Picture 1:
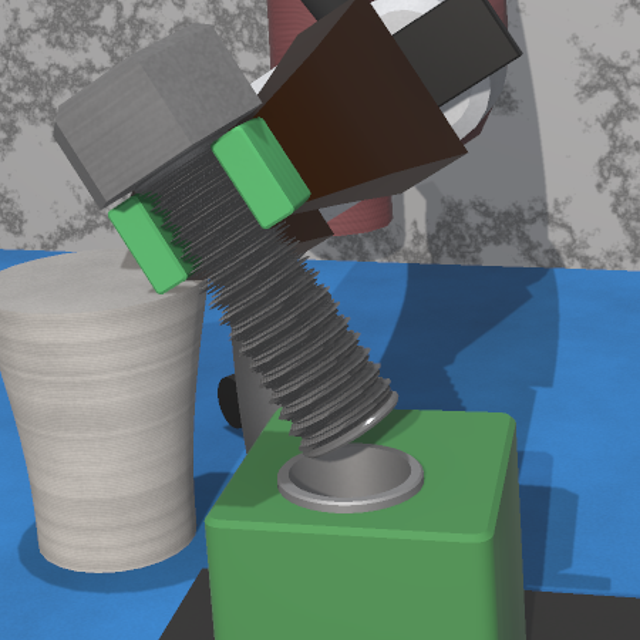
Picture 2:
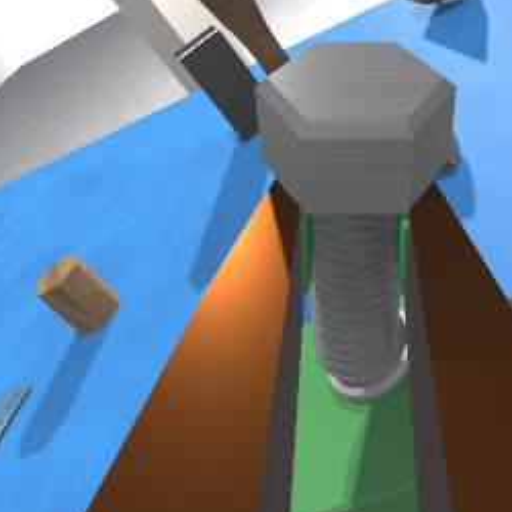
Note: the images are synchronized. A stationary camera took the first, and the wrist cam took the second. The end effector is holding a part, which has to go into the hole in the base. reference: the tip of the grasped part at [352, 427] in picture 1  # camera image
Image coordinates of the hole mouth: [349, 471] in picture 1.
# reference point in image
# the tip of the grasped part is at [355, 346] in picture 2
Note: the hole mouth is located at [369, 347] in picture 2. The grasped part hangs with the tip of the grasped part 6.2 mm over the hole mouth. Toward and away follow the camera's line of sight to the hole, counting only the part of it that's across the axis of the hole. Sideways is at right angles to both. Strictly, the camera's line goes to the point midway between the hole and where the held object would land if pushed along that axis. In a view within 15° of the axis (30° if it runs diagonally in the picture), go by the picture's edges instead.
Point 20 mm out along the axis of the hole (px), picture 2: [326, 296]
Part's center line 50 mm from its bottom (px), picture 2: [355, 178]
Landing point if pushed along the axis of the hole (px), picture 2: [368, 361]
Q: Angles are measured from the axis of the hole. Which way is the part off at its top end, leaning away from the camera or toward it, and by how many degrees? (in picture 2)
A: Toward the camera, 19°
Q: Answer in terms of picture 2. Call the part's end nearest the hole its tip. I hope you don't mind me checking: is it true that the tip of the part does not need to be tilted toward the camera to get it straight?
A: No
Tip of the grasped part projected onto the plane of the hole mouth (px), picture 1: [355, 462]
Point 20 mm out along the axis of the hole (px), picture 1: [342, 358]
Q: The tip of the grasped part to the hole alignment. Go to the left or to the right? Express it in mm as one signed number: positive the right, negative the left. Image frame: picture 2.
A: 2.2
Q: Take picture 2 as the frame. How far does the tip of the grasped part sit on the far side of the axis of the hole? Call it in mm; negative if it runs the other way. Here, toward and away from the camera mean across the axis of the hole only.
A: -3.1
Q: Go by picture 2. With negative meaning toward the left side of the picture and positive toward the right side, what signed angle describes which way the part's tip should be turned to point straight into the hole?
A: +24°
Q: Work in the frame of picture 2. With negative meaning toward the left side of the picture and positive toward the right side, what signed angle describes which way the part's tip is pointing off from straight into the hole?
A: -24°
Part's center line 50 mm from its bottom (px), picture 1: [195, 182]
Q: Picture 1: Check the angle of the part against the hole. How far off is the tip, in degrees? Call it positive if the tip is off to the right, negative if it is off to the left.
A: +29°
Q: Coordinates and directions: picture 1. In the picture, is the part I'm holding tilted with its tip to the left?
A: No
